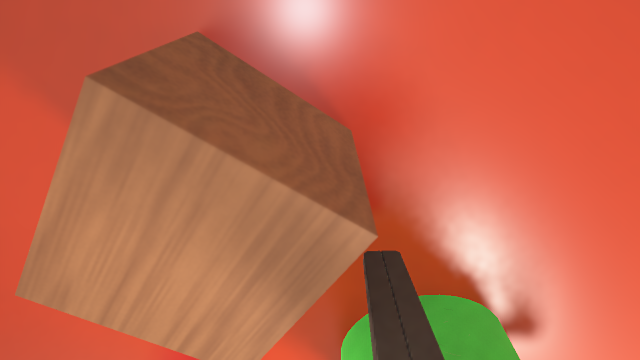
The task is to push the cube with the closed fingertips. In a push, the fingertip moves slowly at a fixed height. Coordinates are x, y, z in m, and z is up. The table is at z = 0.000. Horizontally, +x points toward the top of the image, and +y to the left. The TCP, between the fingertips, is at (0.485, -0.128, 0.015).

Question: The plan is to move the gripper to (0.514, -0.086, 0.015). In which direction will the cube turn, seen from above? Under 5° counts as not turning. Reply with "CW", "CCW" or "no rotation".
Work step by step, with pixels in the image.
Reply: The push goes from (380, 254) to (263, 188).
In the image, it goes mostly left.
The center of mass is at (220, 194). Projected to the push's height, it's at (230, 172).
The push's line passes through the center of mass.
Pushing left, through the center of mass, slides it with almost no turn.
Answer: no rotation

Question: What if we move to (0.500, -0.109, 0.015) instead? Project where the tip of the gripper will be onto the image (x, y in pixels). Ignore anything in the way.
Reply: (331, 222)
